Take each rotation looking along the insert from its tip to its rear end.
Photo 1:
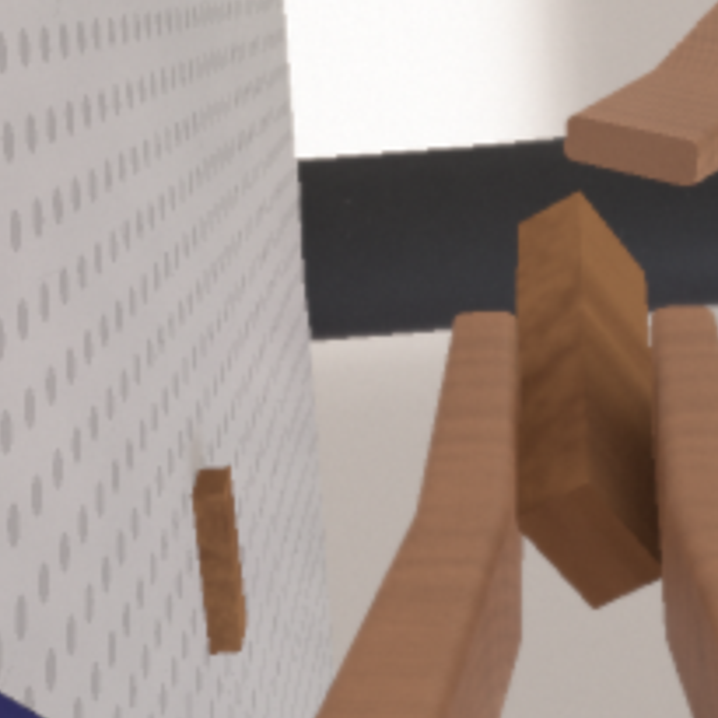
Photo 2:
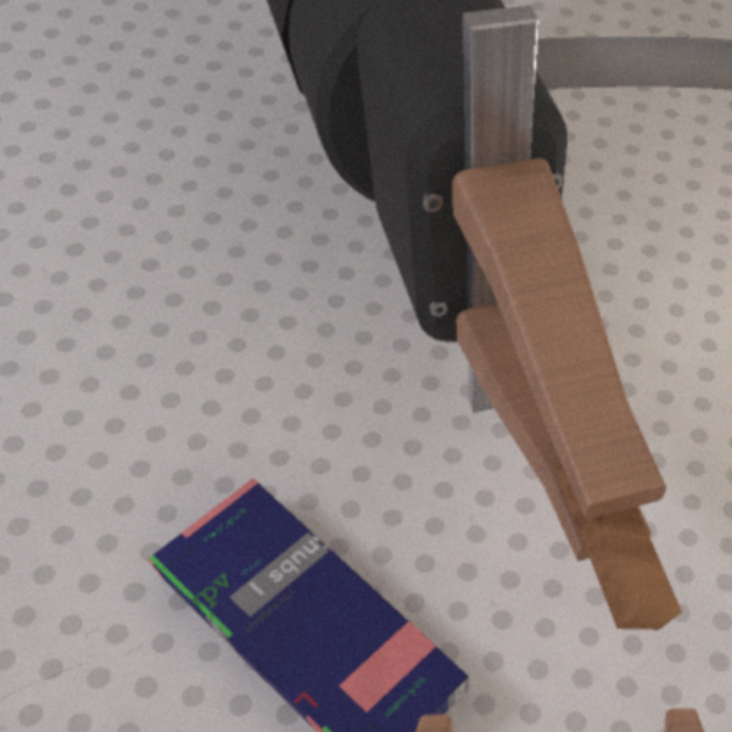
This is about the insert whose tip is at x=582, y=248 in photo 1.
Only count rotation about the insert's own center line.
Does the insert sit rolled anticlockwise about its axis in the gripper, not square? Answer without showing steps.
No

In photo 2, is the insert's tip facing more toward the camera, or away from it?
Toward
